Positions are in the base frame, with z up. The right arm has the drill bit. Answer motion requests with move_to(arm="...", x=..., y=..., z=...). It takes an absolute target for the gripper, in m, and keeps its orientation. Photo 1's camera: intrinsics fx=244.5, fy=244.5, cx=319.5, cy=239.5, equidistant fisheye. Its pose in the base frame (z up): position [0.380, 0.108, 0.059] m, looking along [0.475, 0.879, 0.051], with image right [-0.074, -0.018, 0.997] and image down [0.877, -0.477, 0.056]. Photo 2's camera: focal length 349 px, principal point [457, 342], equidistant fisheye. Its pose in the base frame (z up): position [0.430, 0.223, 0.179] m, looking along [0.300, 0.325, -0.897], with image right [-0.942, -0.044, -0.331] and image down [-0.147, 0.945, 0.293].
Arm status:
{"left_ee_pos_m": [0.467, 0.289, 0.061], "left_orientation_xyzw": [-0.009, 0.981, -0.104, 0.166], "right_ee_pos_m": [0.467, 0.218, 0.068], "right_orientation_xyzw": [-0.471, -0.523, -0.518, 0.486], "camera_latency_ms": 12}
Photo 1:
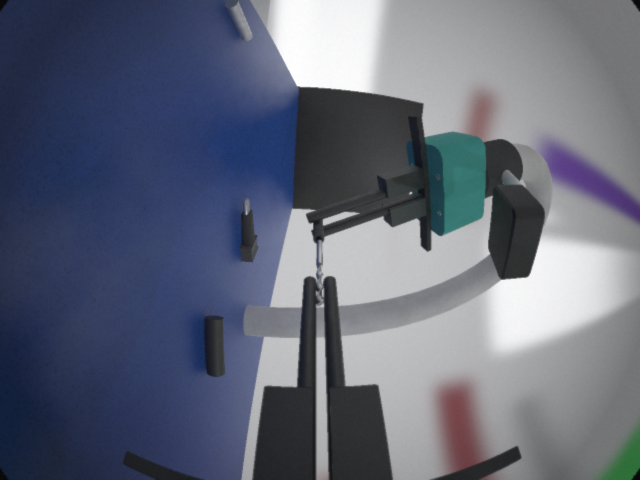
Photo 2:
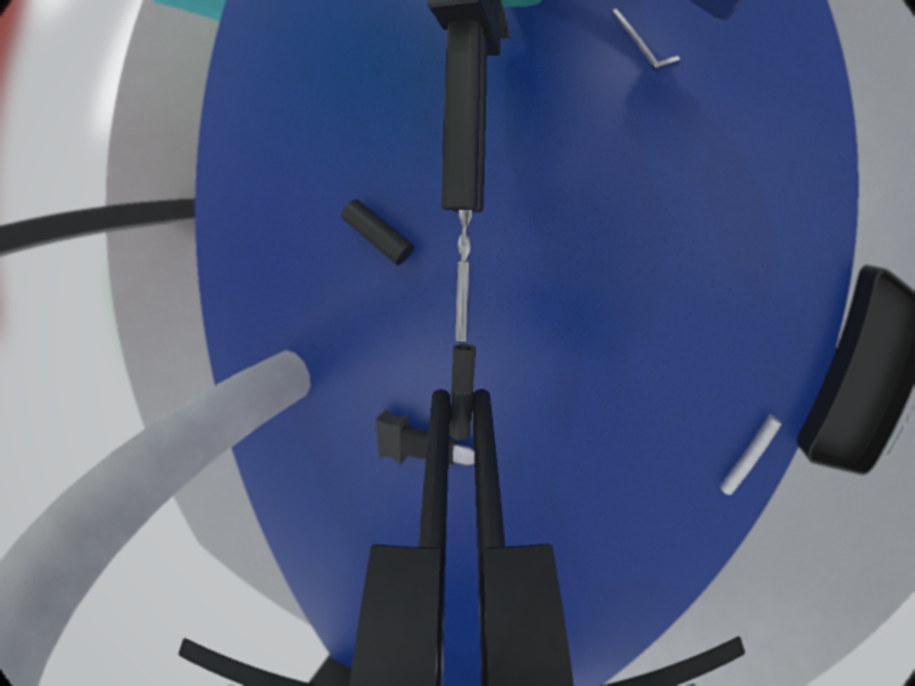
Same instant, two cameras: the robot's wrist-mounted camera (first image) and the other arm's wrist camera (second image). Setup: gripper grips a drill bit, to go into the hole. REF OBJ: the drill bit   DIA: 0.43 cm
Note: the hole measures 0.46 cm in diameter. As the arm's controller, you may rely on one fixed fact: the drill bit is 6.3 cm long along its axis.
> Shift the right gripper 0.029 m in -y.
move_to(arm="right", x=0.467, y=0.189, z=0.068)
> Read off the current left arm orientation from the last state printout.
[-0.009, 0.981, -0.104, 0.166]
